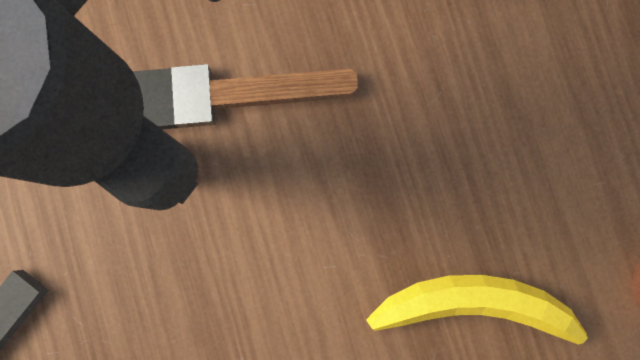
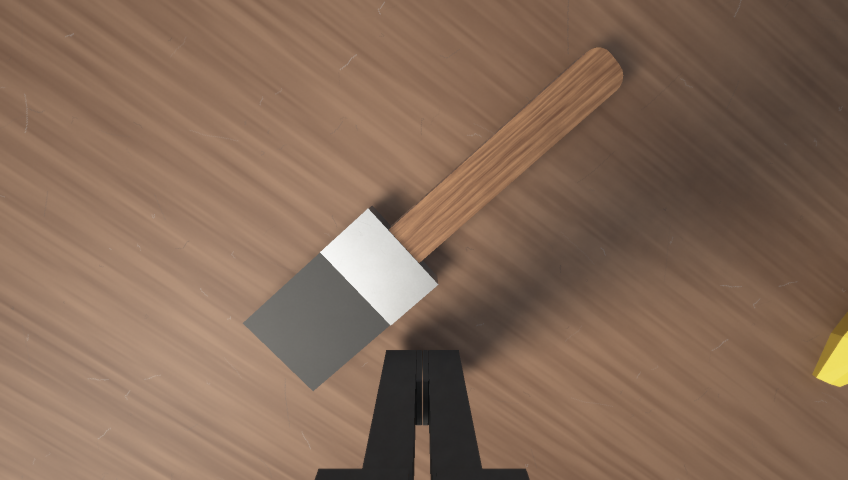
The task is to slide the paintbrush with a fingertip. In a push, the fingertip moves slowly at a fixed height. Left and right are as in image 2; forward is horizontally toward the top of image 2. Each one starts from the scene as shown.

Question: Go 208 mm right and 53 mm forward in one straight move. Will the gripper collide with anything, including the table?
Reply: Yes.

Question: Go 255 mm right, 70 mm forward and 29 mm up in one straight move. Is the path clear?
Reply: Yes.

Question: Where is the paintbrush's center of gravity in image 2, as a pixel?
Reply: [406, 242]

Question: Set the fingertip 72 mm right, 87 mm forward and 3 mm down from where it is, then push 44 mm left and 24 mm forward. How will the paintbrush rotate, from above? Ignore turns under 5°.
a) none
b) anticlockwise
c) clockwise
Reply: b

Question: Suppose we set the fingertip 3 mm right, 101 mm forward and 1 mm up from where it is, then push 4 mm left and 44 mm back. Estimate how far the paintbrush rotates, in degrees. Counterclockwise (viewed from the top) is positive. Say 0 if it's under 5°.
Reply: -16

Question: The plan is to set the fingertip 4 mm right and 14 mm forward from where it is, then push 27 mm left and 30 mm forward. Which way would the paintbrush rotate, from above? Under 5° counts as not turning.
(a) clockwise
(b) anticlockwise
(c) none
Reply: a
